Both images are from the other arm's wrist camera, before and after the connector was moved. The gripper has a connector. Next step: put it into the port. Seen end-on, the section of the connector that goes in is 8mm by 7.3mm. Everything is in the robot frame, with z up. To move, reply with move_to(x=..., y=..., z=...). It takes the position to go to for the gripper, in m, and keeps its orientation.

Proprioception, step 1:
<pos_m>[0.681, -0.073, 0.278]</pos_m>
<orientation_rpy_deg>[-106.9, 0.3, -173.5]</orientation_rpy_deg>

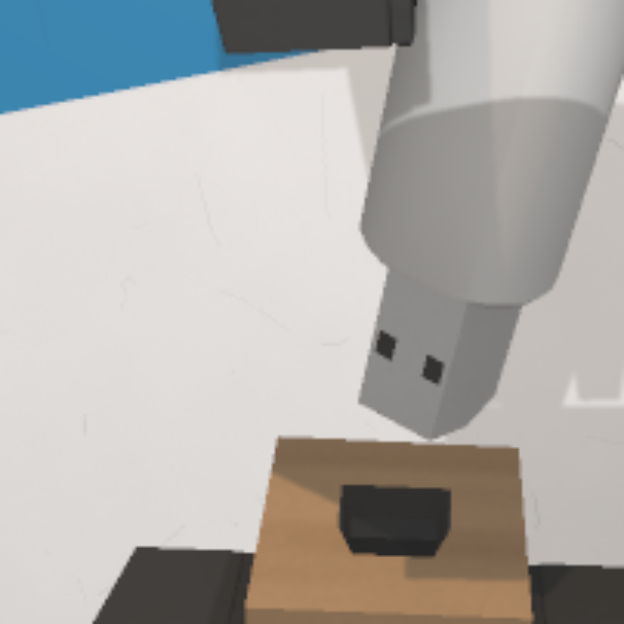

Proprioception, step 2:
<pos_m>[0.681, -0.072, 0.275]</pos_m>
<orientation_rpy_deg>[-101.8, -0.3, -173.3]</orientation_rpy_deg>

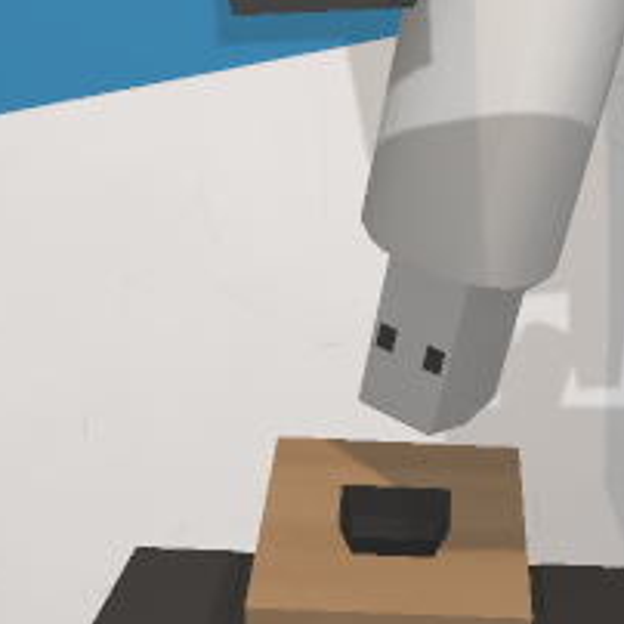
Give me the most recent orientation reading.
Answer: [-101.8, -0.3, -173.3]
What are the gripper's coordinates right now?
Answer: [0.681, -0.072, 0.275]
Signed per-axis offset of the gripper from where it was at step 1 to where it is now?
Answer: [0.000, 0.001, -0.003]
